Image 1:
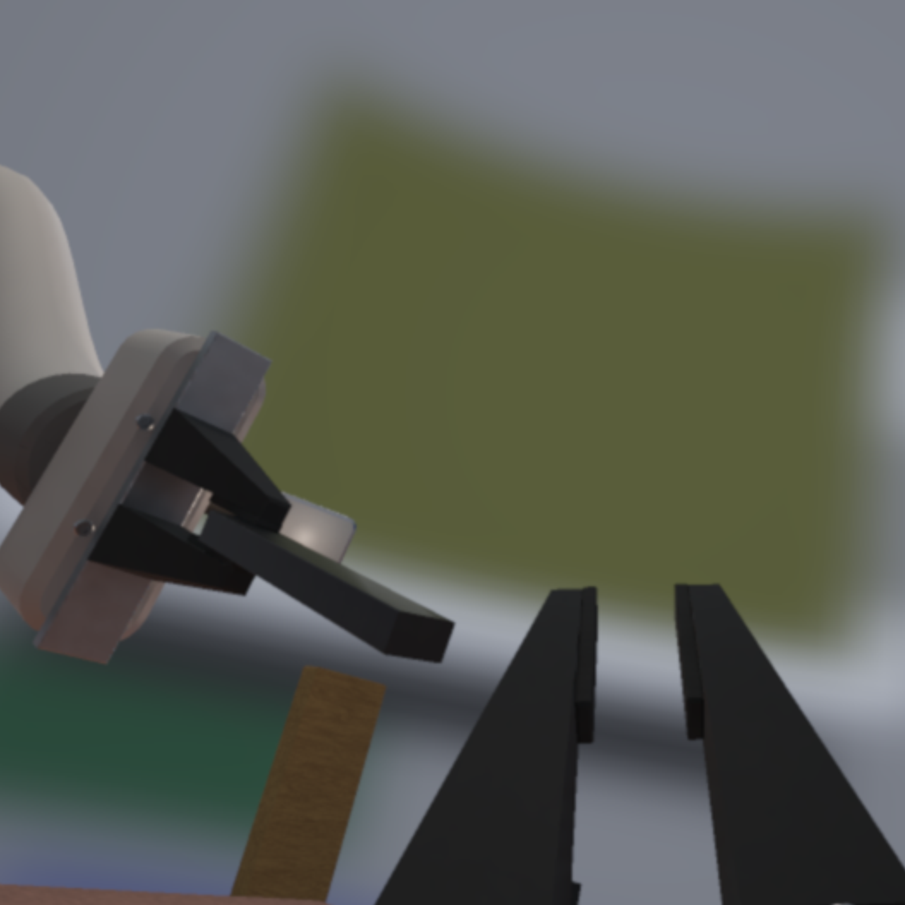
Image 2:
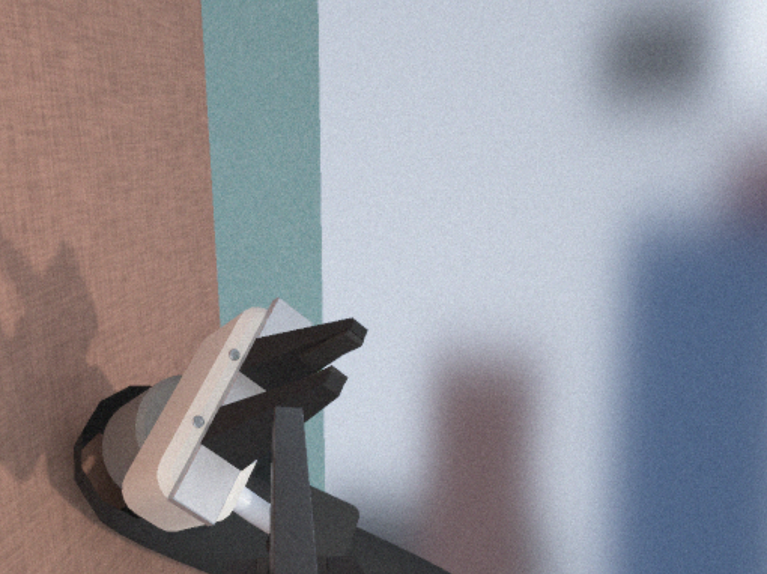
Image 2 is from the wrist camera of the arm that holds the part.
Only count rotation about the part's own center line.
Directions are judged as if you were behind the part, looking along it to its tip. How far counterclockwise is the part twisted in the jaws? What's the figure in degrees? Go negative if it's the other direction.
-6

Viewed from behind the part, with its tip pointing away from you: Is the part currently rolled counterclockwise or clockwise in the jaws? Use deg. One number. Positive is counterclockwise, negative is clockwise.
-6

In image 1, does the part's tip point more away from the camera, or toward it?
toward
